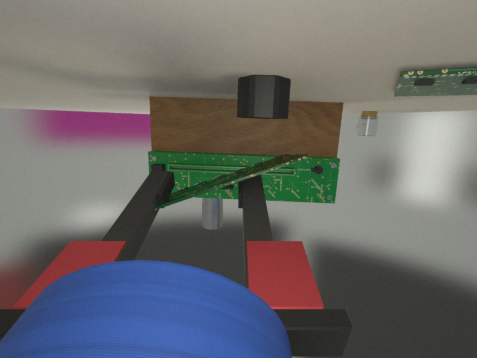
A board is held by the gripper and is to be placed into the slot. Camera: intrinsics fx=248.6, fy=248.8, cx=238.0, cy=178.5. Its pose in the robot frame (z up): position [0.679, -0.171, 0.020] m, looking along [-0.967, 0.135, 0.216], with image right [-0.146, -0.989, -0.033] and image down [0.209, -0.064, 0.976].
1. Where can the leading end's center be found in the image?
(223, 176)
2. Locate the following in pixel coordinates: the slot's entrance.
(230, 170)
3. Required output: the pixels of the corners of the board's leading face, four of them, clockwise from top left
(164, 195), (282, 155), (283, 157), (164, 197)
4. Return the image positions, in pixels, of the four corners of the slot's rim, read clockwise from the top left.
(171, 166), (290, 171), (290, 173), (171, 169)
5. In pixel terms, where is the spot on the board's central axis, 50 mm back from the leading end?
(217, 185)
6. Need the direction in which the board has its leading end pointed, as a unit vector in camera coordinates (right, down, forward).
[0.00, -0.10, 0.99]
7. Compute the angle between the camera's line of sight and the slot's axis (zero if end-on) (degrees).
11°
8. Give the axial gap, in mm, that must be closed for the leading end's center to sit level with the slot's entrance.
Can't tell exactly when looking along the axis: about 3 to 24 mm. A look from the side would help.
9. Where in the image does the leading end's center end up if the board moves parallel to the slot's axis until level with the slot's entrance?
(225, 172)
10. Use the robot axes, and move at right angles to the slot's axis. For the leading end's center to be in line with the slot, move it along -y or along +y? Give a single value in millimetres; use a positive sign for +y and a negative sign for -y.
-4.7
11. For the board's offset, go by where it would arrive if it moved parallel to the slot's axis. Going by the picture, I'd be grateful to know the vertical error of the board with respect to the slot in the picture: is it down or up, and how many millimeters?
Down, 2.1 mm
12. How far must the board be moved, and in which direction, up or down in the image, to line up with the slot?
2.1 mm up
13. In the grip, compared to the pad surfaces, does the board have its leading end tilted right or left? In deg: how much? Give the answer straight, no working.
0°
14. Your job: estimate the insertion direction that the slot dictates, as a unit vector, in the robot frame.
[-0.99, 0.11, 0.00]
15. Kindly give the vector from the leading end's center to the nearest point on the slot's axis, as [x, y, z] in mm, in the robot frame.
[-0.5, -4.7, -2.3]
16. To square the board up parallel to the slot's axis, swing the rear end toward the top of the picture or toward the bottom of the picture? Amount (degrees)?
Down, 6°
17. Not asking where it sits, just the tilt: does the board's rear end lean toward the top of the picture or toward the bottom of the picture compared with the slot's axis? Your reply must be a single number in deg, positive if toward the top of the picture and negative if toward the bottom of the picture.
6
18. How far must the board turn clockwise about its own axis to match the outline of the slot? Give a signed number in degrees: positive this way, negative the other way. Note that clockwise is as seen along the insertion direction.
21
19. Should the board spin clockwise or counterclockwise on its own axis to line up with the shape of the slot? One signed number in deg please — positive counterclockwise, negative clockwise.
-21
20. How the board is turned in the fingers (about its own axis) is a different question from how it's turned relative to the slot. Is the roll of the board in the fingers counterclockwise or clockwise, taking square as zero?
Counterclockwise
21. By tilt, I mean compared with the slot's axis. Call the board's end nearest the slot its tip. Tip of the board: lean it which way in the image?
Right
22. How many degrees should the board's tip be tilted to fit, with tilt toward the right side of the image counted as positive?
2°
